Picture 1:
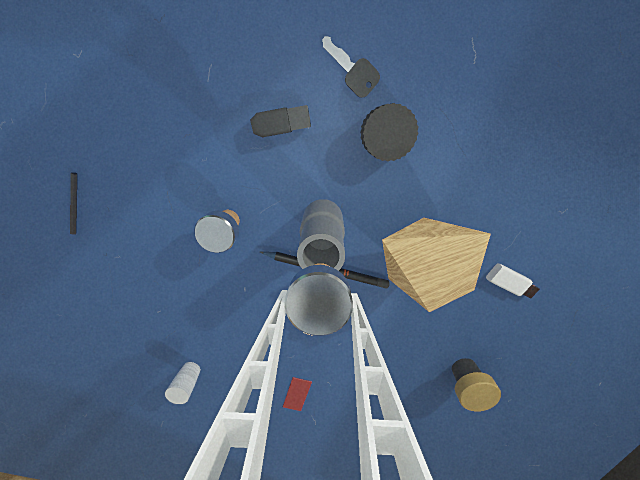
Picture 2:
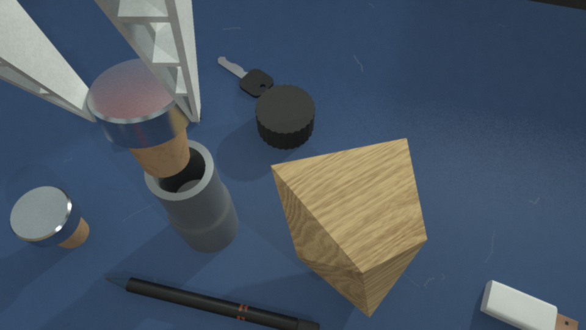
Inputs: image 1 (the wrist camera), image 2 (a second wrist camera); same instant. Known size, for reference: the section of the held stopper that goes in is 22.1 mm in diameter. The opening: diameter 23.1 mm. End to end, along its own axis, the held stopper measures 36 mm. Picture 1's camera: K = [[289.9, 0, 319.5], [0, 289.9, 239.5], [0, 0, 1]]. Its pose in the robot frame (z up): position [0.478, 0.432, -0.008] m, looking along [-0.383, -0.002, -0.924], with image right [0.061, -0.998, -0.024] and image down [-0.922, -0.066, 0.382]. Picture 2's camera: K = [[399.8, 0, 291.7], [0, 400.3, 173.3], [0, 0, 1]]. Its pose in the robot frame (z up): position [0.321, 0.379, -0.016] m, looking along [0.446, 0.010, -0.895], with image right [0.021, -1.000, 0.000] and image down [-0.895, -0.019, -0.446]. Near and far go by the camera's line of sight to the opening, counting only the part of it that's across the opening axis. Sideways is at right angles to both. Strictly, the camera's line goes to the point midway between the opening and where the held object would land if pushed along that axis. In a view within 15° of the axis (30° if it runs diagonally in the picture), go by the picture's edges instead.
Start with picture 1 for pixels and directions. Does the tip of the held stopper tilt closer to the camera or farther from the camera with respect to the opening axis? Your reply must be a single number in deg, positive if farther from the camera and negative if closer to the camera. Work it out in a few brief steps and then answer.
If it were straight, the held stopper would be seen about 30° from end-on
It's seen about 19° from end-on
Its back end leans 30 - 19 = 11° closer to the camera, so its tip points farther from the camera
So: 11

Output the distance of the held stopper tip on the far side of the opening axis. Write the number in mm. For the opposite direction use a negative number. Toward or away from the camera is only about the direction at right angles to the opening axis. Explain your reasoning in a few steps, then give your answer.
Picture 1: tip at (320, 278), opening at (321, 256)
Picture 2: tip at (166, 158), opening at (179, 168)
Let g be the gap along the axis, d the offset away from picture 1's camera, and s the offset to the right in picture 1
s ≈ 0.3 mm
In picture 1 it looks 12.9 mm out along the axis: 0.43 g + 0.9 d = 12.9
In picture 2 it looks 5.8 mm out along the axis: 0.52 g - 0.73 d - 0.45 s = 5.8
Solving: g = 18.9 mm, d = 5.3 mm
So: 5.3

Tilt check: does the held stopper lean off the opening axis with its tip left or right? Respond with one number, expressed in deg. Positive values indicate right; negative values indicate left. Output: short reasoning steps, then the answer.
Tip at (320, 278)
30 mm back along its center line: (319, 300)
If it were straight, that would be at (319, 310)
The difference has a component of 0.7 px left
At about 2.12 px/mm, that's 0.7 / 2.12 = 0.3 mm
Its back end leans asin(0.3 / 30) = 1° that way, so its tip points right
So: 1
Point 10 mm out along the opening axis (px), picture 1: (320, 263)
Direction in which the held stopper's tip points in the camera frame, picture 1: [0.03, -0.20, 0.98]
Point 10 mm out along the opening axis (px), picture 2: (173, 157)
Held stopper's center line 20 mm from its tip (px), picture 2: (150, 122)
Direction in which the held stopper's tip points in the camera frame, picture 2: [0.01, 0.61, 0.80]
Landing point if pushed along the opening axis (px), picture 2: (178, 179)
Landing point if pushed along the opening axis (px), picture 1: (321, 263)

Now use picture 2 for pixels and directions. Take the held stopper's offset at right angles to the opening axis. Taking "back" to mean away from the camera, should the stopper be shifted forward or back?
back

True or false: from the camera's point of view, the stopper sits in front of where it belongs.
True
